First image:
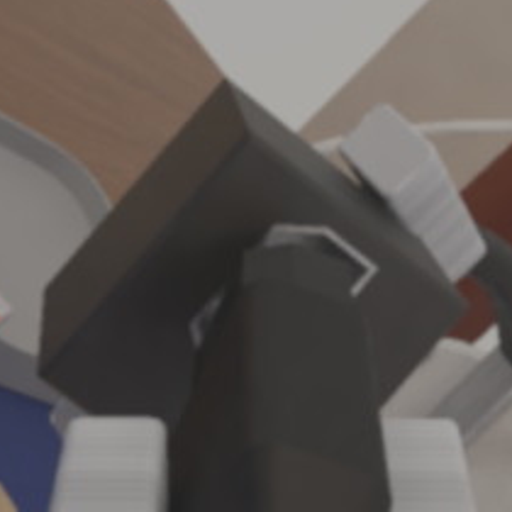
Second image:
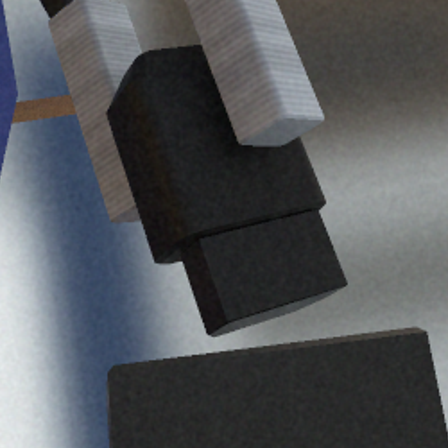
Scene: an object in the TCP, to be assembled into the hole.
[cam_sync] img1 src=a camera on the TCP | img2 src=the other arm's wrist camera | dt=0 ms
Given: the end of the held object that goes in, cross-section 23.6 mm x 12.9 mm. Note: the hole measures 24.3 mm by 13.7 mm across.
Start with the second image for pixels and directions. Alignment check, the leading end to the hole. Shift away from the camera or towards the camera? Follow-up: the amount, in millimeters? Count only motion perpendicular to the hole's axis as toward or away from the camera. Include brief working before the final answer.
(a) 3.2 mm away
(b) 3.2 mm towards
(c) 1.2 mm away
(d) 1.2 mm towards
The second image: leading end at (272, 314), hole at (282, 361)
The first image: leading end at (265, 318), hole at (274, 307)
Let g be the gap along the axis, d the offset away from the second image's camera, and s the offset to the right in the second image
s ≈ -0.5 mm
In the second image it looks 7.6 mm out along the axis: 0.99 g - 0.11 d = 7.6
In the first image it looks 0.9 mm out along the axis: 0.43 g - 0.85 d - 0.31 s = 0.9
Solving: g = 8.0 mm, d = 3.2 mm
Answer: b
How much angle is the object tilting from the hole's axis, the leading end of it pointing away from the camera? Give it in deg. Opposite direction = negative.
+3
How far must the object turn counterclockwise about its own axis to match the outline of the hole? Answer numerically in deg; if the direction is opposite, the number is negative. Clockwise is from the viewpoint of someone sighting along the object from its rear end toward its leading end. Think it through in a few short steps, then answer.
Across its leading end, its midline runs from (210, 333) to (328, 296)
Matched to the hole, that would run from (204, 338) to (337, 290)
So it's rolled about 19° counterclockwise
Answer: -19
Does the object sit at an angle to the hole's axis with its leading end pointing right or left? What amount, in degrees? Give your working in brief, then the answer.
Leading end at (272, 314)
30 mm back along its center line: (211, 148)
If it were straight, that would be at (248, 142)
The difference has a component of 36.4 px left
At about 5.71 px/mm, that's 36.4 / 5.71 = 6.4 mm
Its rear end leans asin(6.4 / 30) = 12° that way, so its leading end points right
Answer: 12 deg right
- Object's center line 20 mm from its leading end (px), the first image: (266, 423)
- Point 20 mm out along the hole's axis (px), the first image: (299, 378)
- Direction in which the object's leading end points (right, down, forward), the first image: [0.01, -0.31, 0.95]
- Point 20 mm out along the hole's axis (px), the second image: (264, 237)
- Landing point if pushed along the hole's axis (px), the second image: (279, 364)
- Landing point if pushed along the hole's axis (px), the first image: (257, 292)
